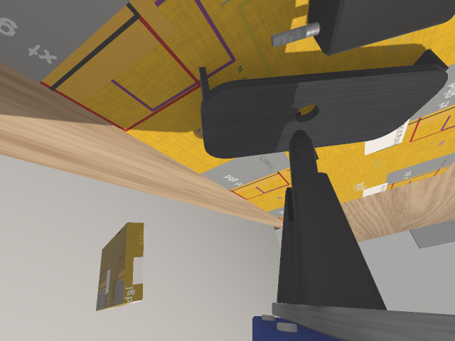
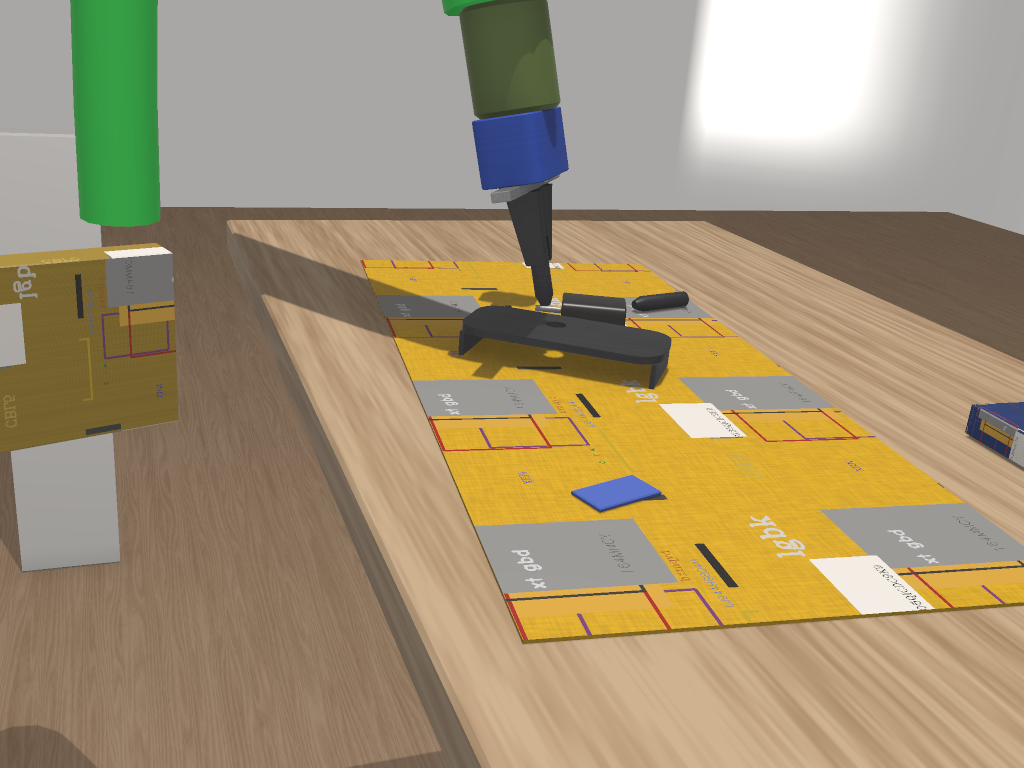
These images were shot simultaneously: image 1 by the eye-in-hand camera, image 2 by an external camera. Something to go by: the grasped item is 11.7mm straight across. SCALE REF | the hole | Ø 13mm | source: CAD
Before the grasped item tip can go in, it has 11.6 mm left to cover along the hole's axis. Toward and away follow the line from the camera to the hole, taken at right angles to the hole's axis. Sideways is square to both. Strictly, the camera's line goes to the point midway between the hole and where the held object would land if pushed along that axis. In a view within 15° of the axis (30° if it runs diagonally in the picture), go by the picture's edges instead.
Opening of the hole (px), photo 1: x=306, y=113
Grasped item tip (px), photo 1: x=299, y=133
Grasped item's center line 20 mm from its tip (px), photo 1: x=303, y=168
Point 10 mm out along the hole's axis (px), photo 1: x=313, y=128
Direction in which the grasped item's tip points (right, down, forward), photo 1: [0.07, -0.86, 0.51]
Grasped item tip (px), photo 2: x=545, y=305
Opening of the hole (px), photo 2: x=556, y=324
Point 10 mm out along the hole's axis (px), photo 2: x=557, y=309
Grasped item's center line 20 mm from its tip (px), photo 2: x=541, y=274
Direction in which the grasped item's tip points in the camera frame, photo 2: [0.15, 0.96, 0.26]
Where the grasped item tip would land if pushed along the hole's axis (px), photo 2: x=544, y=322
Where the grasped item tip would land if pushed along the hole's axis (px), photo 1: x=292, y=116

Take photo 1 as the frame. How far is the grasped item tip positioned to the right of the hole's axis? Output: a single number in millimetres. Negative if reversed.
-7.1

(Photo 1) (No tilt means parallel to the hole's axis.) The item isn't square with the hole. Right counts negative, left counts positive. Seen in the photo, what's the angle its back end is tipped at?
11°

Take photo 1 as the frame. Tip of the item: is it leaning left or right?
Right.

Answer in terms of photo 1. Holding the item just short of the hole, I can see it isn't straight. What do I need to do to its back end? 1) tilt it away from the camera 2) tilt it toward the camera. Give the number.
1

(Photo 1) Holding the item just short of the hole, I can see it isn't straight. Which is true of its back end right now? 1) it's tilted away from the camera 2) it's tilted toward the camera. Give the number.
2
